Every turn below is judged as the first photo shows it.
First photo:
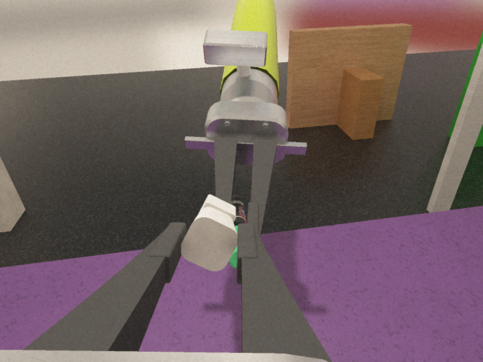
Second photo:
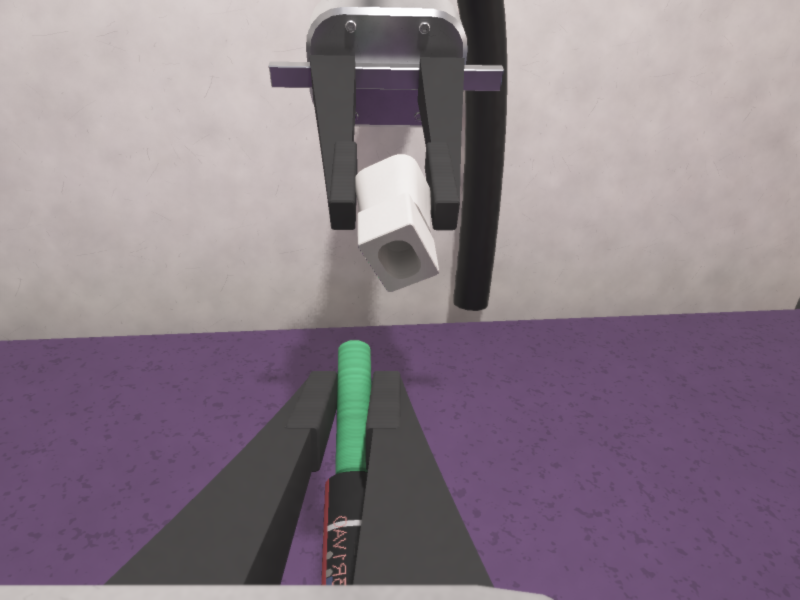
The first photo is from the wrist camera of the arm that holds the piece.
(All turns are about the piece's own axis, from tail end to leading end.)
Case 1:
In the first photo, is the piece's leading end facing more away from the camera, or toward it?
Away

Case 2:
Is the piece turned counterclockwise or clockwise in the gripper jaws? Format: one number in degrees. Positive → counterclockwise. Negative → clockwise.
-27

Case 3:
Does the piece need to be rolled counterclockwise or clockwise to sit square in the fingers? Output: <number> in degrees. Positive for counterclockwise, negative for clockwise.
27
